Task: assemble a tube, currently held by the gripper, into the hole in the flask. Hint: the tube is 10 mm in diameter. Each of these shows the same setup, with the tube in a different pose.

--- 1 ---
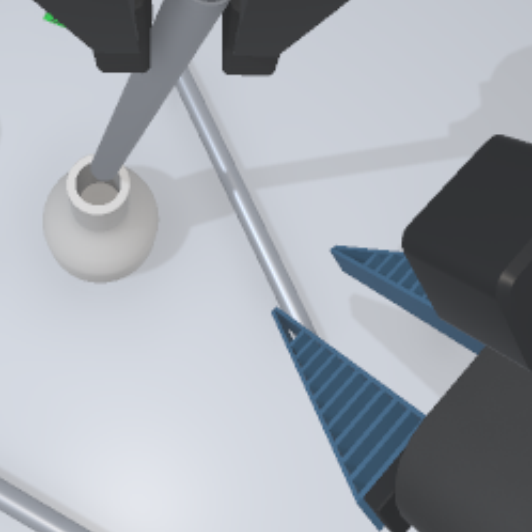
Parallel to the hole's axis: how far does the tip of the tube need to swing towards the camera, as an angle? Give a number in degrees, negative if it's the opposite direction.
6

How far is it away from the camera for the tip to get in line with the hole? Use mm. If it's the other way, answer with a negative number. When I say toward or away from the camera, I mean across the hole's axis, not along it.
-2

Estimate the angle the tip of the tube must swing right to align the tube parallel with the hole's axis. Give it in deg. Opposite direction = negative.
6

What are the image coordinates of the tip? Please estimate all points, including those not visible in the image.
(104, 167)

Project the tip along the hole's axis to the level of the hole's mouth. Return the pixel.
(105, 176)

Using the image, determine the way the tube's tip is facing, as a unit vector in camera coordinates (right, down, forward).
[-0.22, 0.26, 0.94]

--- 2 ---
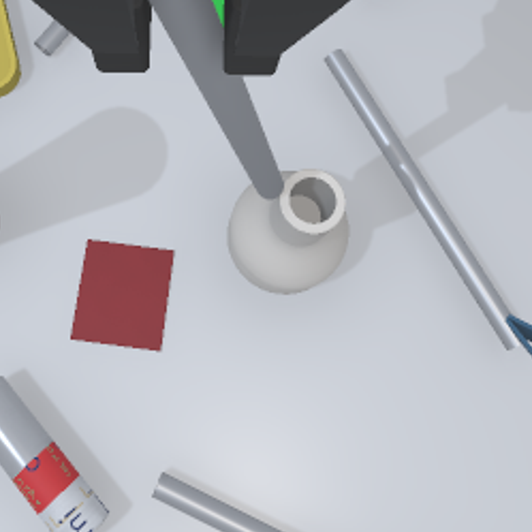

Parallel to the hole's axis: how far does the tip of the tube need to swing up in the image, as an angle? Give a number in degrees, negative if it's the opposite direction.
0

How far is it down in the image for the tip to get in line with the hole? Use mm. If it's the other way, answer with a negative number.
5

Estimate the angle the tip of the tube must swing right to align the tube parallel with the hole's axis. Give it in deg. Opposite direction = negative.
-13

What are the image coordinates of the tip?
(269, 185)

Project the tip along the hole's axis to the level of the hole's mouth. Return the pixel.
(269, 187)

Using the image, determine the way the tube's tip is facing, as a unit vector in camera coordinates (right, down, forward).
[0.20, 0.31, 0.93]

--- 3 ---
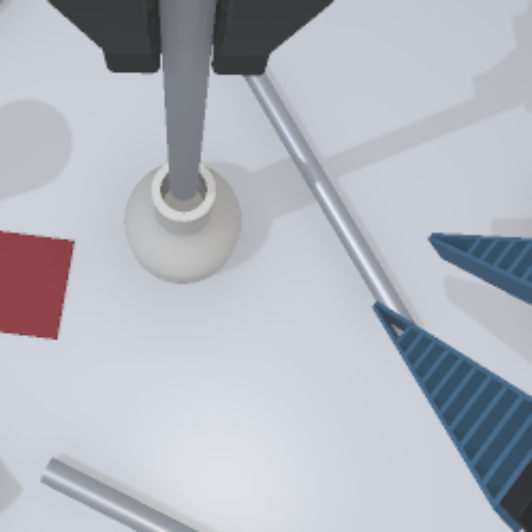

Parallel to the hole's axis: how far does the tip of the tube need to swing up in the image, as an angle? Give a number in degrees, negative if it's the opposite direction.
0

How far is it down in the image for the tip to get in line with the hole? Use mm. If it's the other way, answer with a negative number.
0

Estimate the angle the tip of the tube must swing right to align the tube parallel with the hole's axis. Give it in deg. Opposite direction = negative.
0

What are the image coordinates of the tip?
(183, 187)

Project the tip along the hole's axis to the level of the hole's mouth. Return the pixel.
(183, 189)

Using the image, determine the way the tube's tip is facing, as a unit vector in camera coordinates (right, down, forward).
[-0.02, 0.31, 0.95]
